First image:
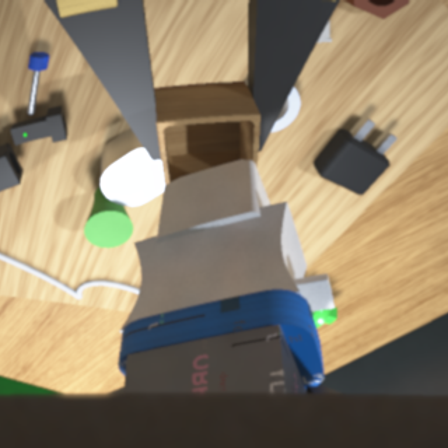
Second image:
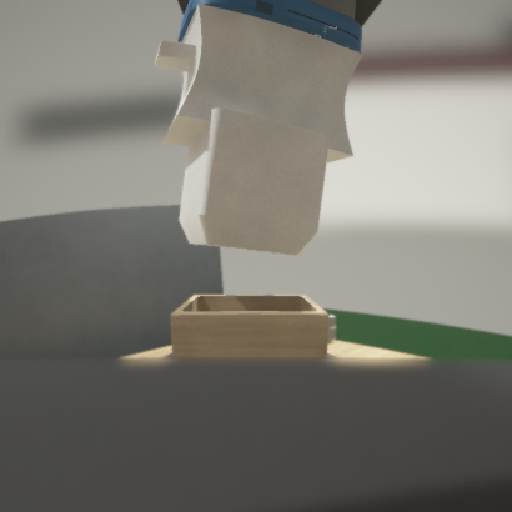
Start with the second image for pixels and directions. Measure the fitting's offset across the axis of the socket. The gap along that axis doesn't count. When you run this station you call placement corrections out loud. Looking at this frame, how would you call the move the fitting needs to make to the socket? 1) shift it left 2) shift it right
2
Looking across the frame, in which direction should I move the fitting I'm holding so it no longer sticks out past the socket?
To the right.
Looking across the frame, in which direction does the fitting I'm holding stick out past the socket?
To the left.
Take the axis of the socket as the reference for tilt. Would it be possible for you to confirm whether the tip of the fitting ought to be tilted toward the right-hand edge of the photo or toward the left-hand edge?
It ought to be tilted toward the right-hand edge.
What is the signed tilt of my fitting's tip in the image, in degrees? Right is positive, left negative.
-7°
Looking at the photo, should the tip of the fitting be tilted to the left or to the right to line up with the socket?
To the right.
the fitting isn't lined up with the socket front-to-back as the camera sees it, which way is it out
back, away from the camera
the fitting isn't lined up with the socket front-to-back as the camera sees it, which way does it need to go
forward, toward the camera
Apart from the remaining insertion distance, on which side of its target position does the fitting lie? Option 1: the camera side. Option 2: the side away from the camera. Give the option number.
2
